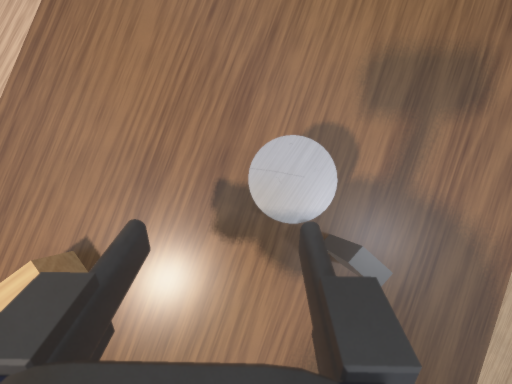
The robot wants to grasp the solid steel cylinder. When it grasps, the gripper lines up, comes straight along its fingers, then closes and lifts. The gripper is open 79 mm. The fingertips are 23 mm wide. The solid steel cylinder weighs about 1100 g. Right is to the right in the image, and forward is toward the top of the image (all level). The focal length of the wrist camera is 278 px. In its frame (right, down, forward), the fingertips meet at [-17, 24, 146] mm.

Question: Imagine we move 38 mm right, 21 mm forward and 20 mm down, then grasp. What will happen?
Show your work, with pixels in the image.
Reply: Open fingertips: [225, 198] and [357, 200]
Their height above the table: 62 mm
Way in: clear.
The fingers overlap it by 24 mm from their tips.
Width at the pads: 45 mm
Once gripped, the pads press on it about 10° from head-on.
Weight: about 1100 g
Center of mass: [285, 185]
The pads can hold that.
Answer: It's held firmly, and lifts cleanly.
